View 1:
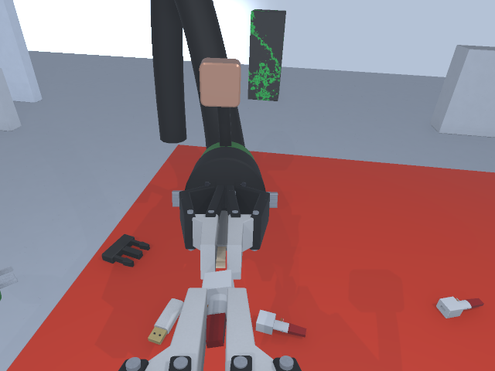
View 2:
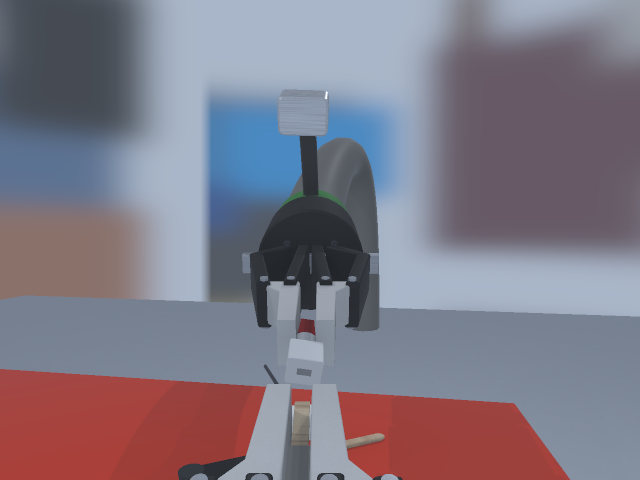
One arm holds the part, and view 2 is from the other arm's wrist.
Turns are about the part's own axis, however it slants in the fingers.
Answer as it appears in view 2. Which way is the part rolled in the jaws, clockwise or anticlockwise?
Clockwise
